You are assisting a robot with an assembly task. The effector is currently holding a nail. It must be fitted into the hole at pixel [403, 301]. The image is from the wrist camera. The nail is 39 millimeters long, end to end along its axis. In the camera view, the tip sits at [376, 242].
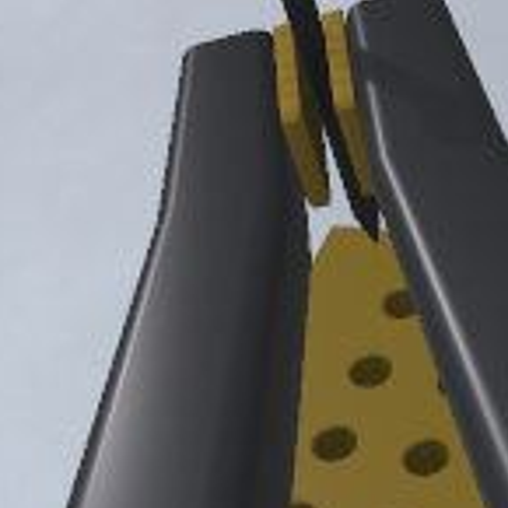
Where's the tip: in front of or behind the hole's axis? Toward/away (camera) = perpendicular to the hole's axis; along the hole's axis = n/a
In front
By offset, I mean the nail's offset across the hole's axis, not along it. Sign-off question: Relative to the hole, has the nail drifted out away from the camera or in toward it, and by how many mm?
In toward the camera, 8.0 mm
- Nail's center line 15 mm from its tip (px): [338, 124]
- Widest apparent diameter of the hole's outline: 42 px
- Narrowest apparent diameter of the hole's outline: 28 px
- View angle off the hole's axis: 47°
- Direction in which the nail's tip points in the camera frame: [0.30, 0.84, 0.46]
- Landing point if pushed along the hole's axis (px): [412, 353]
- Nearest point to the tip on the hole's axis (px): [368, 191]
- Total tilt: 0°
